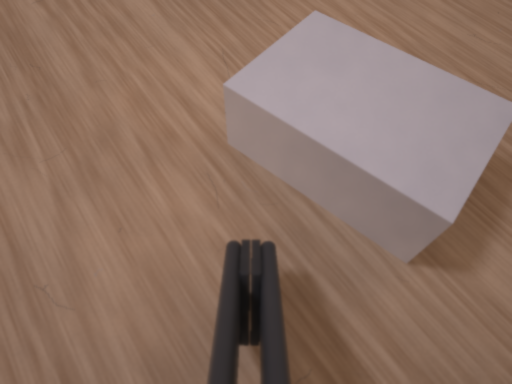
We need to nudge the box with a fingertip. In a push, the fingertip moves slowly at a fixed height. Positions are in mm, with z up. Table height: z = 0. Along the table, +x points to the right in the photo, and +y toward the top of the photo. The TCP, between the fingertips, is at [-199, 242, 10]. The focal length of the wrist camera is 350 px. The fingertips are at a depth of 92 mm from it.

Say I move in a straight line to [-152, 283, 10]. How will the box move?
It slides, and turns counterclockwise by about 40° (seen from above).
